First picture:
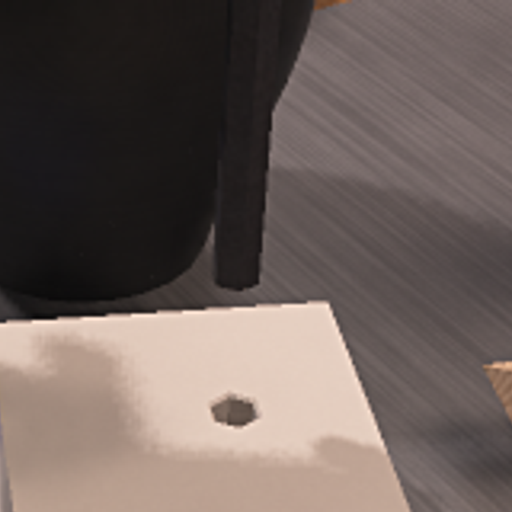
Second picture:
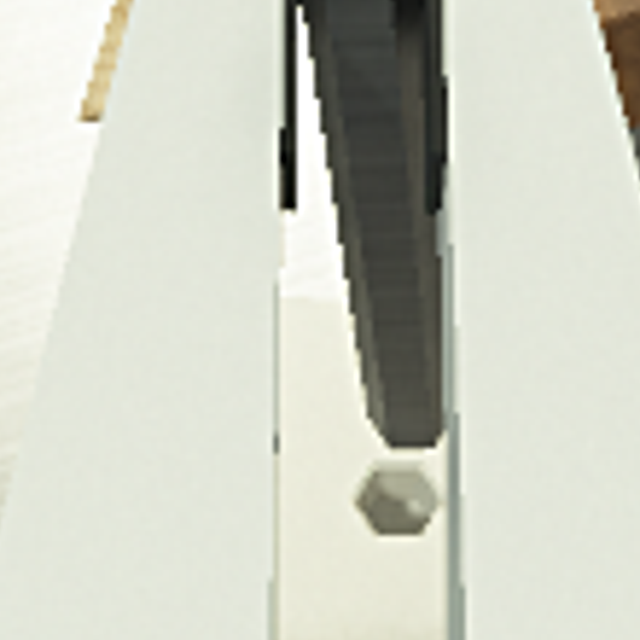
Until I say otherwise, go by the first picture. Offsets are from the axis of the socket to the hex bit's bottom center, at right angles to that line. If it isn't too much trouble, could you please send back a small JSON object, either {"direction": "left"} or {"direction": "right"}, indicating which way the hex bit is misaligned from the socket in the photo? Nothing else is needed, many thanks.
{"direction": "left"}

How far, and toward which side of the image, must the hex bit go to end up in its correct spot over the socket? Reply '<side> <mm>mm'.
right 1.7mm

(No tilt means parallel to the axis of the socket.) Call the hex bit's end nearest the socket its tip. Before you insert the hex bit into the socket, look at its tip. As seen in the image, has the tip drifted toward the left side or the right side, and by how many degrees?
The right side, 2 degrees

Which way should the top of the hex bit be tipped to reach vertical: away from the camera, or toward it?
toward

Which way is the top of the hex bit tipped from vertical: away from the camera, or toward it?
away
